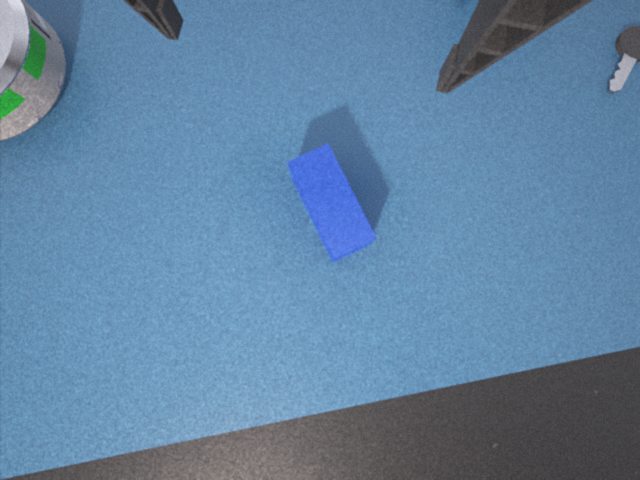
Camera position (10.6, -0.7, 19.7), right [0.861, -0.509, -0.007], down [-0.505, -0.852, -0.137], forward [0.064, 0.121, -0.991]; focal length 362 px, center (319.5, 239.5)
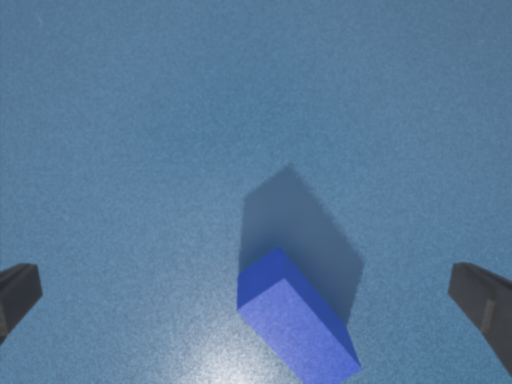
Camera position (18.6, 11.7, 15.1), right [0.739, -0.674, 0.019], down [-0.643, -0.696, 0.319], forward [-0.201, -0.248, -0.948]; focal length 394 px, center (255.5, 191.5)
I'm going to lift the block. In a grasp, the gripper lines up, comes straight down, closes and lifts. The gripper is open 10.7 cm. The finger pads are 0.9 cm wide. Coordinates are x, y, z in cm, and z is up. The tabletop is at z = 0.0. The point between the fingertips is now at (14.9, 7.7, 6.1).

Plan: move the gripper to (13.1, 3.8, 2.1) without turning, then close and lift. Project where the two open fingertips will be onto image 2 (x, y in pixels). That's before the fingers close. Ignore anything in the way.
(142, 317) and (415, 315)

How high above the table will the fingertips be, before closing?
2.1 cm

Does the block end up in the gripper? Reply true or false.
true
